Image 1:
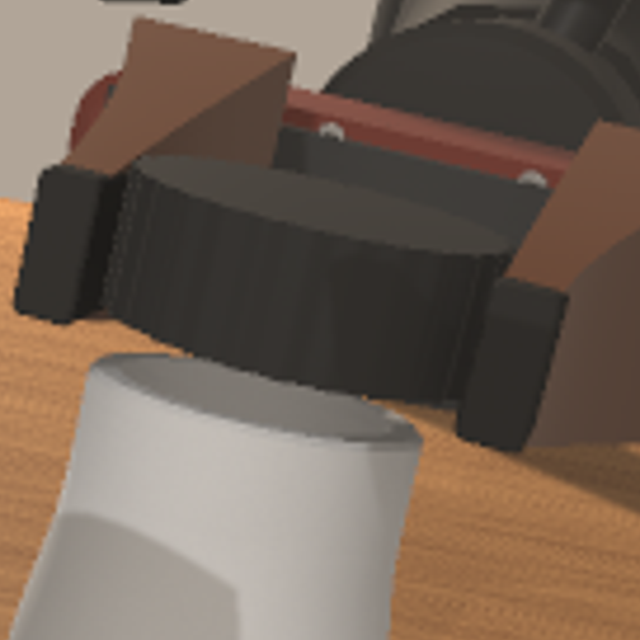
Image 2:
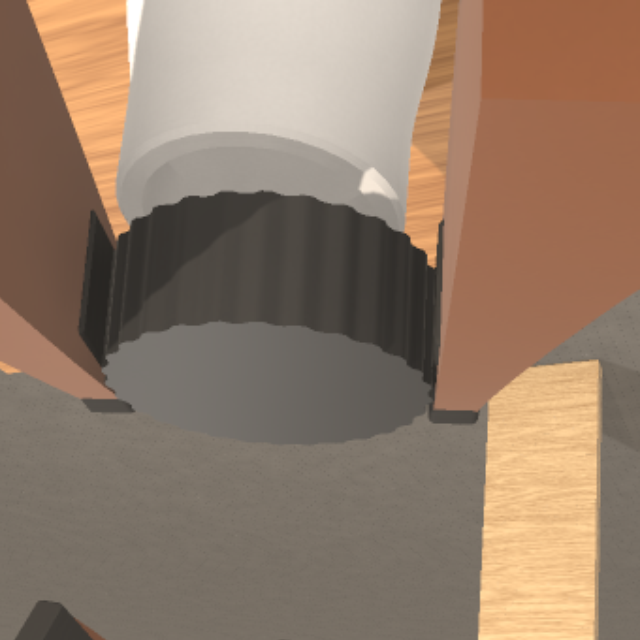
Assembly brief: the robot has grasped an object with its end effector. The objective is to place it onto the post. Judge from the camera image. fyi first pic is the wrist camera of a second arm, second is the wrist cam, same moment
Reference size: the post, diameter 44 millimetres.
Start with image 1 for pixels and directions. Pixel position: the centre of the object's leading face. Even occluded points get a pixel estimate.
x=287, y=340
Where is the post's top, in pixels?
x=255, y=395
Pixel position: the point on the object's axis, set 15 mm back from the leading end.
x=314, y=228
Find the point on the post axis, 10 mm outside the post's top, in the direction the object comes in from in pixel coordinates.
x=271, y=320
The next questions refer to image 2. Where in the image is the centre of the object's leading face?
x=276, y=278
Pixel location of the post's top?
x=261, y=221
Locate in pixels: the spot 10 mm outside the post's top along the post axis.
x=254, y=280
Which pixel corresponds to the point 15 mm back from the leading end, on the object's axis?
x=270, y=371
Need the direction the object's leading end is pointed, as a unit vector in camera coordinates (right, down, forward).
[0.04, -0.98, 0.21]
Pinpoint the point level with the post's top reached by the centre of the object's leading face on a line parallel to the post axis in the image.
x=281, y=231
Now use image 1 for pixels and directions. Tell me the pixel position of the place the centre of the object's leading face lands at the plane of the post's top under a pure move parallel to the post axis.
x=273, y=403
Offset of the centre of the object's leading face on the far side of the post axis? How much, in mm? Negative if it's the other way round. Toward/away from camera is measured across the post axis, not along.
-3
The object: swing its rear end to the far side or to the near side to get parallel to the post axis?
Far side
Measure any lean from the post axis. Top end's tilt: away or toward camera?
toward
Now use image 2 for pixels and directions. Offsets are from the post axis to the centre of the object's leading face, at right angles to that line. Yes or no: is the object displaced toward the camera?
No
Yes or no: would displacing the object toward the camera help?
Yes
